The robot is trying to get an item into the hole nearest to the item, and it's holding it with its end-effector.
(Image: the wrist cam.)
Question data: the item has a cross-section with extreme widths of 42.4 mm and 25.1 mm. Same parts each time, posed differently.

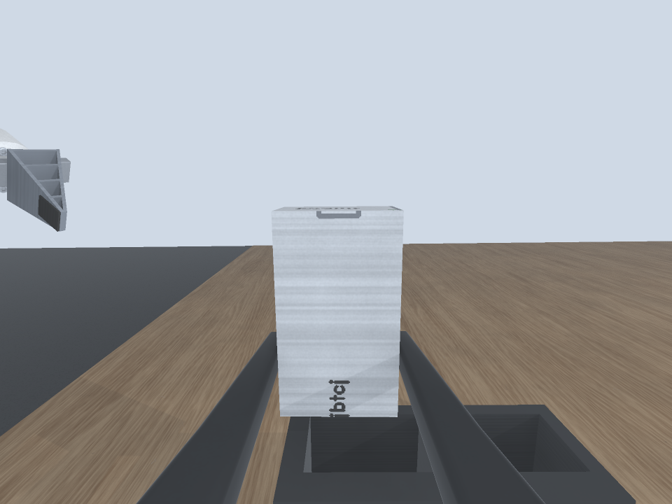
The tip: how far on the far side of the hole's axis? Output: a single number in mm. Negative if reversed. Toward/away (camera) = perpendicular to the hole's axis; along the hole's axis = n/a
2.9

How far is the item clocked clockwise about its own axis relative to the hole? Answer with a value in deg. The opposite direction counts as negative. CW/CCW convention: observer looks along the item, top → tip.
1

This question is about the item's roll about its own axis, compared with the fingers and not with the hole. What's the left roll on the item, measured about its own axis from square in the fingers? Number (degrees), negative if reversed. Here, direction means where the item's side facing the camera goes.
1

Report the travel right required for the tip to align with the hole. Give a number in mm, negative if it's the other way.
11.5

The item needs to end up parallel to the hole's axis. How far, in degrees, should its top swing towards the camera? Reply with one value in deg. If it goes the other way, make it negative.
0

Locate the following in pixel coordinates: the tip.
(338, 395)

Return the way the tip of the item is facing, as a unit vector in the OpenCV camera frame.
[0.01, 0.98, 0.19]

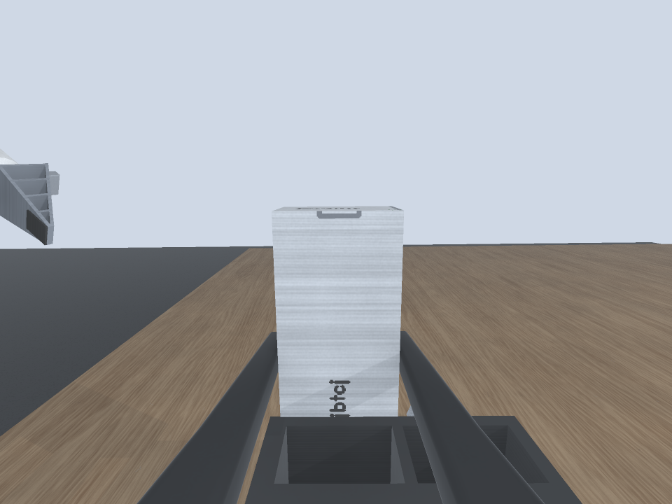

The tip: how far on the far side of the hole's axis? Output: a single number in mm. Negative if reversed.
0.0

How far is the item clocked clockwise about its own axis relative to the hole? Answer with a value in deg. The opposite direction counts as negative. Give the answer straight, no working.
0

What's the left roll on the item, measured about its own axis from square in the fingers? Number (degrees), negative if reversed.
0

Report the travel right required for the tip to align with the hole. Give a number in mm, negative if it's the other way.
0.0

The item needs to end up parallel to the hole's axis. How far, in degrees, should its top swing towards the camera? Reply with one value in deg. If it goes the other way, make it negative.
0

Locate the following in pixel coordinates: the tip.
(338, 395)

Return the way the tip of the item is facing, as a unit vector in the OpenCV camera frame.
[0.01, 0.98, 0.19]

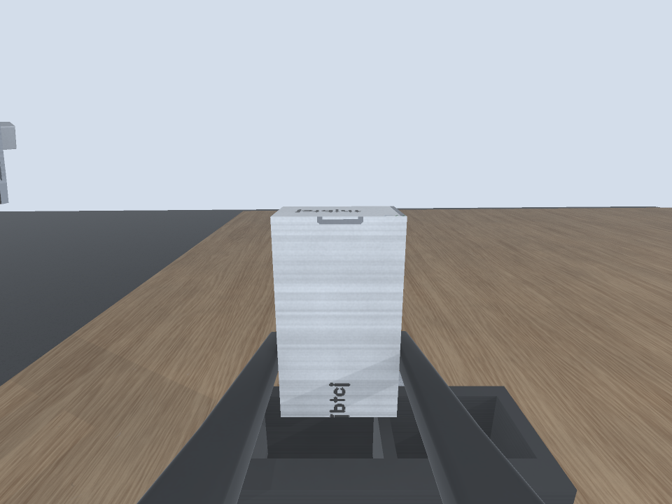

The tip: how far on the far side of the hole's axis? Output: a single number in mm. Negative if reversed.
6.7

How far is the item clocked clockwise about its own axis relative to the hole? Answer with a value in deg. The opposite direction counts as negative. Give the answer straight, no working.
0

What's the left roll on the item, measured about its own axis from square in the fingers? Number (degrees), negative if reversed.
0

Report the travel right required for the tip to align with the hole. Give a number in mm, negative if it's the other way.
-8.8

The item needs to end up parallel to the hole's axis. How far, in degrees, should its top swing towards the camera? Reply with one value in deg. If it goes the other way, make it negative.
2

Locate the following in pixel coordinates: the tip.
(338, 394)

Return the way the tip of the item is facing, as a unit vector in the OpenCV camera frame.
[0.00, 0.97, 0.26]

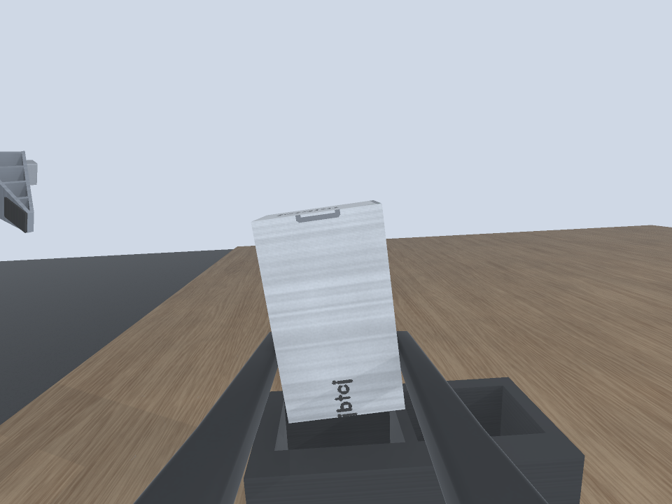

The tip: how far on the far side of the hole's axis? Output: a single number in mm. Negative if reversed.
-2.4

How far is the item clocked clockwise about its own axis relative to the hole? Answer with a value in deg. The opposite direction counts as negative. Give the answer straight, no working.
2

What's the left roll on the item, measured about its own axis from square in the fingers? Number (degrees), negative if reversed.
0

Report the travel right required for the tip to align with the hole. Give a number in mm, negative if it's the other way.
-3.4

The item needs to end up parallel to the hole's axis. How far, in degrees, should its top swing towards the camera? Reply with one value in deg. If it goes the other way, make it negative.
0

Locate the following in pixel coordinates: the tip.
(345, 395)

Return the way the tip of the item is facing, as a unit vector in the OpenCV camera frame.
[0.14, 0.97, 0.19]

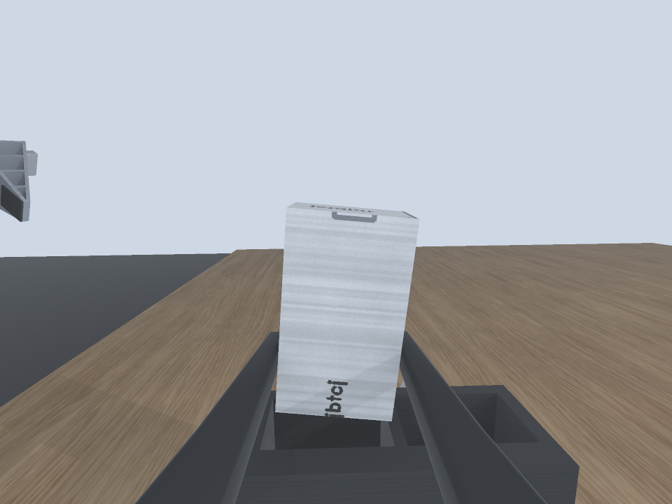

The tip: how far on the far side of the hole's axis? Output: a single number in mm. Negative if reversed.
1.1

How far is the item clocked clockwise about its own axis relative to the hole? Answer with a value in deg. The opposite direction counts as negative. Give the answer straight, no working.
2

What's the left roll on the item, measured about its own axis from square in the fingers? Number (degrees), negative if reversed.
0

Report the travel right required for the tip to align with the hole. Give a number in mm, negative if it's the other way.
-2.7

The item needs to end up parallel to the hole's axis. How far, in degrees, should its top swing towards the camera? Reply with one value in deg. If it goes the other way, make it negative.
-3

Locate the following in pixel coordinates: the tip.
(333, 395)

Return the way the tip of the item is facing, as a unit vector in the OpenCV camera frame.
[-0.09, 0.97, 0.21]

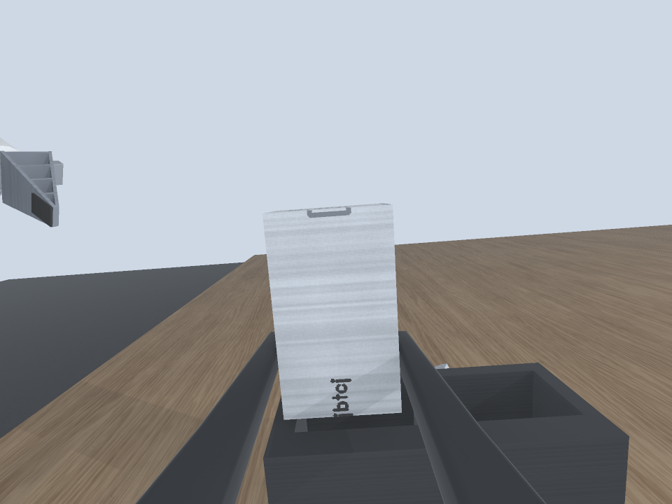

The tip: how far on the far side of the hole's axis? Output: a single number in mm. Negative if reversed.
0.3

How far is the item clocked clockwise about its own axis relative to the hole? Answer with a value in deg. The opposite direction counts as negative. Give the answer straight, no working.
0

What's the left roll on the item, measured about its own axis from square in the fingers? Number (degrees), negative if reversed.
0

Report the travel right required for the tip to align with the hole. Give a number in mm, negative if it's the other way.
6.8

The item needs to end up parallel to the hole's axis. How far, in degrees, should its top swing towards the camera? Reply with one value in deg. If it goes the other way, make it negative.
0

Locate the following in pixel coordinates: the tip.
(342, 396)

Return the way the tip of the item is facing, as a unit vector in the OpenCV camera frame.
[0.07, 0.99, 0.16]

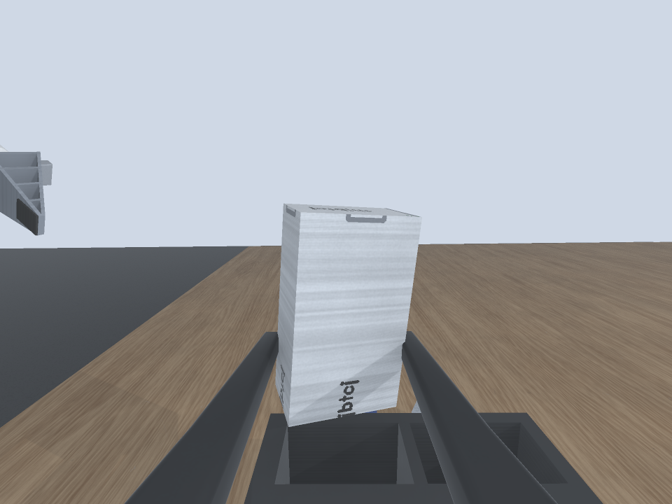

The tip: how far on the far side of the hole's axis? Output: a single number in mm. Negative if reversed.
7.3

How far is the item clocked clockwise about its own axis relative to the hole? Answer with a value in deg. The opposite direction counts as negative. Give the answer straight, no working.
-21

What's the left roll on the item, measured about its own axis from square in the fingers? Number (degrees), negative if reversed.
-20

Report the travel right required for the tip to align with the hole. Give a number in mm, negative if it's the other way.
3.6

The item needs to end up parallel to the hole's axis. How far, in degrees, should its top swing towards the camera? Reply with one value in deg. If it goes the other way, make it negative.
-2

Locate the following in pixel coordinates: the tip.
(334, 395)

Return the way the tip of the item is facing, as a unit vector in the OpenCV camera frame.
[-0.08, 0.97, 0.22]

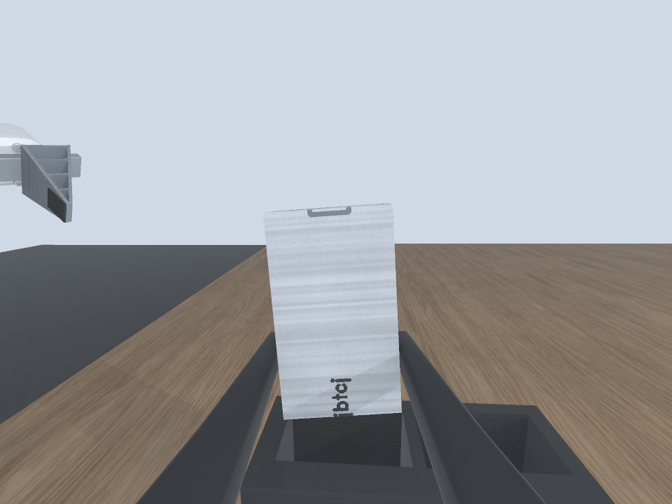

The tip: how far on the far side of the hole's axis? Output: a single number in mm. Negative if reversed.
3.1

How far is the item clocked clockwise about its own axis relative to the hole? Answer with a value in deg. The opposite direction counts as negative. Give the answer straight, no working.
-4

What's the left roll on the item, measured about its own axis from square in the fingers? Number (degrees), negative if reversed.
0

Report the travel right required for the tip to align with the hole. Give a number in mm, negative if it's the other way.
1.0

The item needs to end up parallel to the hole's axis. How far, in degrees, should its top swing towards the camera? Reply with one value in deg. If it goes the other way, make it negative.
2

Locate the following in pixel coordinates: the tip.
(342, 396)

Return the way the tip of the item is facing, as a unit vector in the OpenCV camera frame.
[0.07, 0.99, 0.15]
